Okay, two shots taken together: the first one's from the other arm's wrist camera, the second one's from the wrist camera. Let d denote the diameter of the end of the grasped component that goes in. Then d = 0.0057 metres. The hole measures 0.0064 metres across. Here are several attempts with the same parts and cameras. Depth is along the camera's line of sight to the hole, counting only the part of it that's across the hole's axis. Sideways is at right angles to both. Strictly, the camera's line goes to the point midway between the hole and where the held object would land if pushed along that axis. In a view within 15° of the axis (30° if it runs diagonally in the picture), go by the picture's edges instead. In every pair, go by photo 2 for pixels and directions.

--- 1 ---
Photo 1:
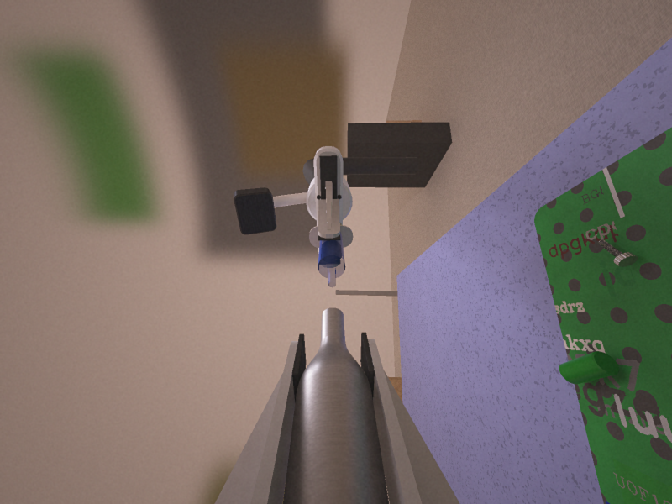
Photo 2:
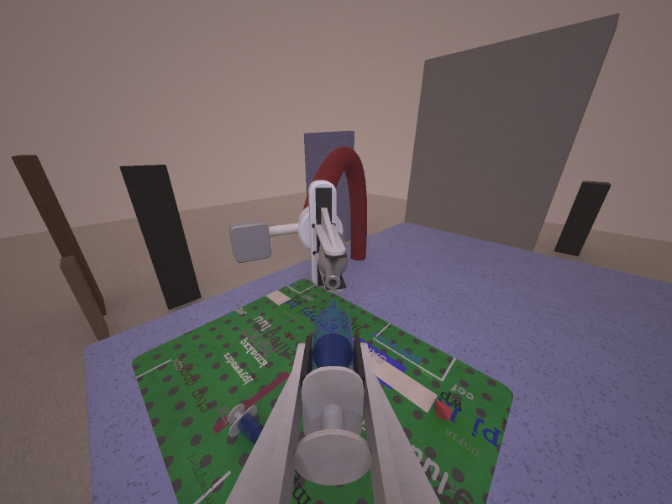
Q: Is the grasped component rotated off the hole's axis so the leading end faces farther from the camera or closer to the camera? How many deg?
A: 0 degrees
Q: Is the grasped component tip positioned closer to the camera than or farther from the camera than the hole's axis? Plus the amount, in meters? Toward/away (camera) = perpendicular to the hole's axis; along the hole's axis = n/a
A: 0.0000 m
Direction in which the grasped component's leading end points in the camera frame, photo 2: [-0.01, -0.34, 0.94]

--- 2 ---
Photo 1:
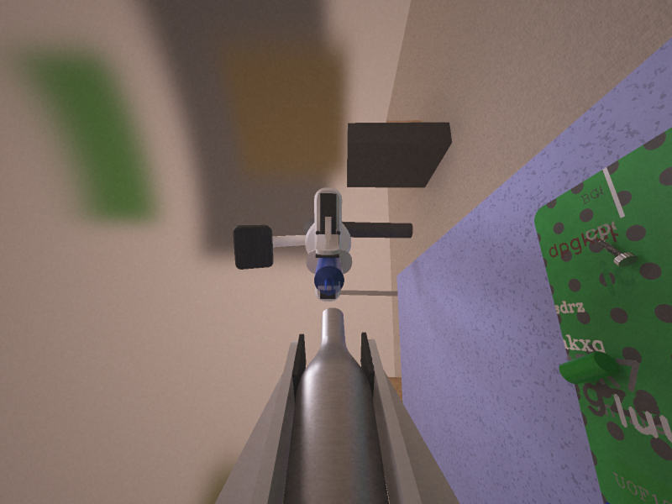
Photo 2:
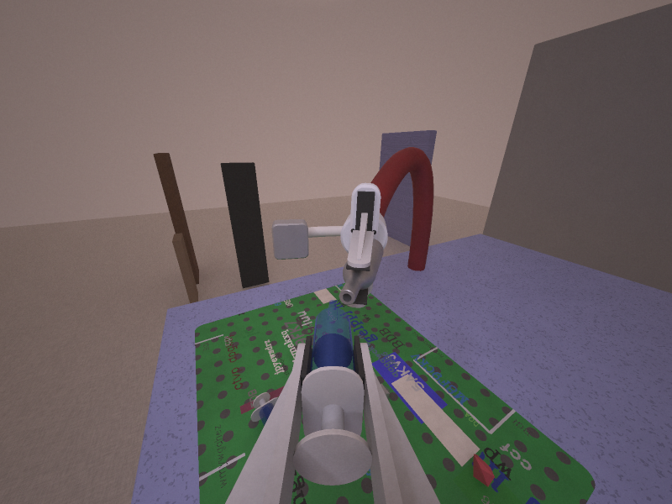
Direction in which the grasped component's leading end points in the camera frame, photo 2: [-0.01, -0.34, 0.94]

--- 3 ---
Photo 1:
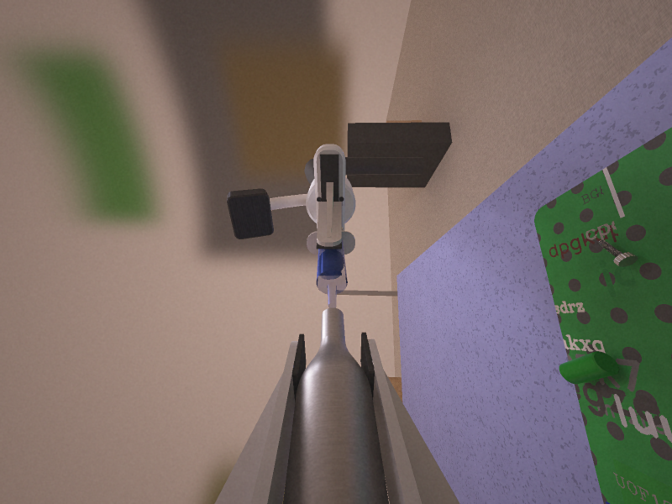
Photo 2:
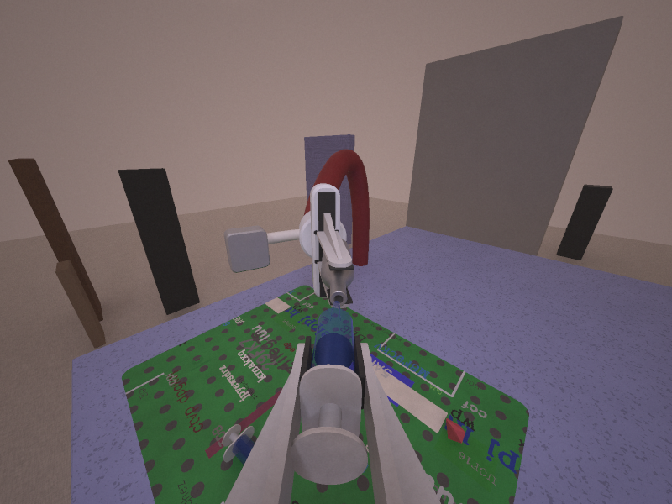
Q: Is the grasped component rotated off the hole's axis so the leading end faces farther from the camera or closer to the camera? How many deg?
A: 0 degrees
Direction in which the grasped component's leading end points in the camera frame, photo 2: [0.03, -0.32, 0.95]

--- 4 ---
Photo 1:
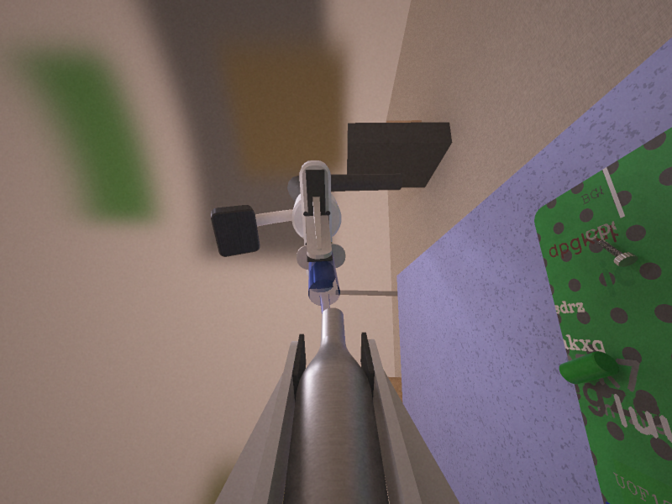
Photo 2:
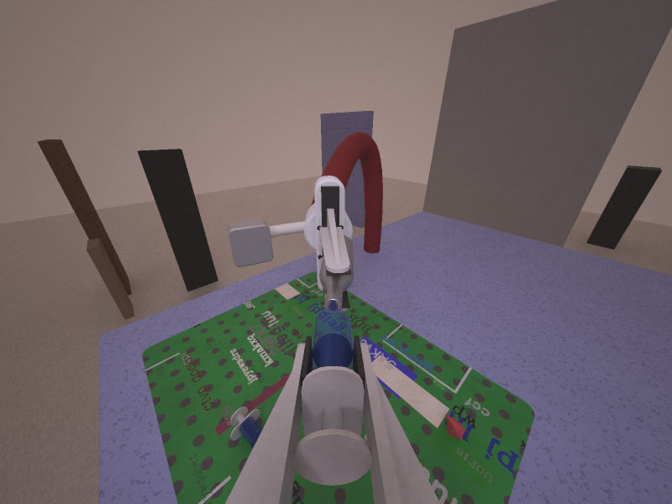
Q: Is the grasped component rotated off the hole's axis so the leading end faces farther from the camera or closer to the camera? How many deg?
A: 4 degrees farther
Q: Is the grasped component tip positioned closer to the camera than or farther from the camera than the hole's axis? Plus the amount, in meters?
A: 0.0034 m closer
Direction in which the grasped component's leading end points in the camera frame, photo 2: [-0.01, -0.34, 0.94]

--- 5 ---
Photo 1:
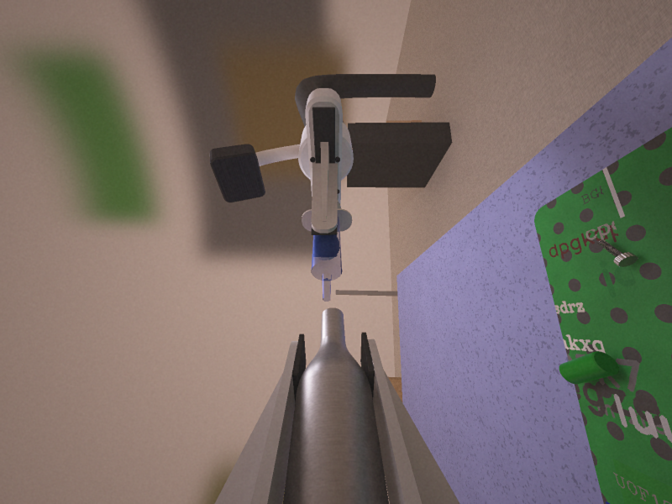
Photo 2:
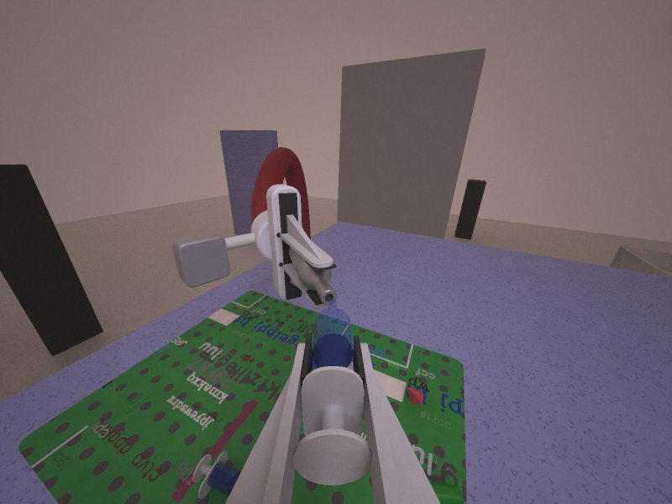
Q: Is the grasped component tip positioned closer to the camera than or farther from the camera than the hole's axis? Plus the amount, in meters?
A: 0.0034 m closer
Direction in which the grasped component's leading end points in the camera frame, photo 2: [-0.01, -0.34, 0.94]

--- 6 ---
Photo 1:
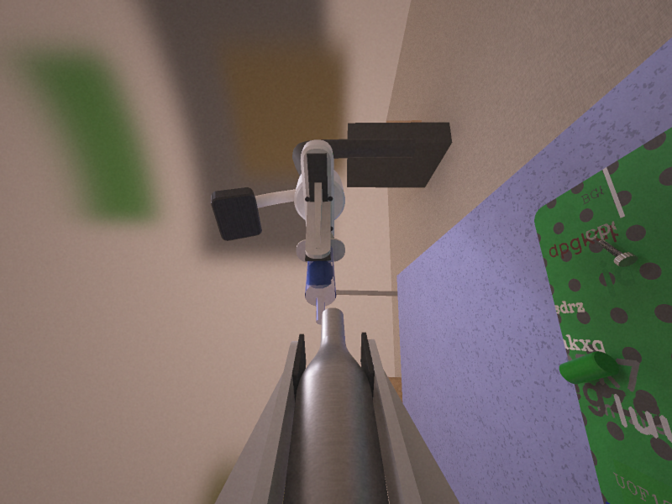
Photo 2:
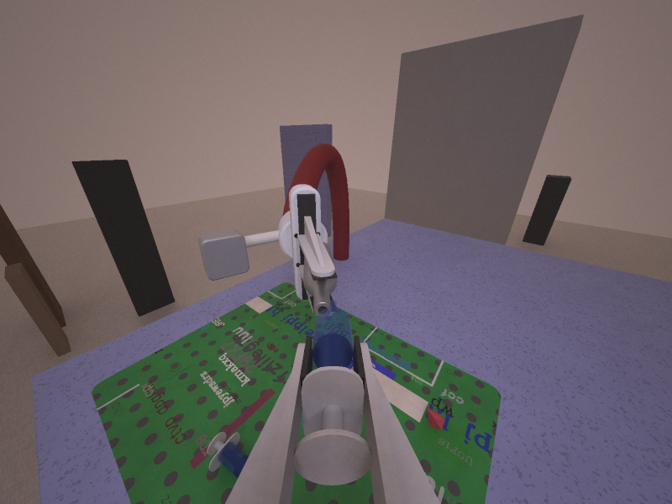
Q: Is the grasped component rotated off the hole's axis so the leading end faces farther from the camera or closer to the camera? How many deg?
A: 2 degrees farther
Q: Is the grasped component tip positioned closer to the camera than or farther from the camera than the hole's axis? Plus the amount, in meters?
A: 0.0061 m closer
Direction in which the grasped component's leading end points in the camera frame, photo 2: [-0.01, -0.34, 0.94]
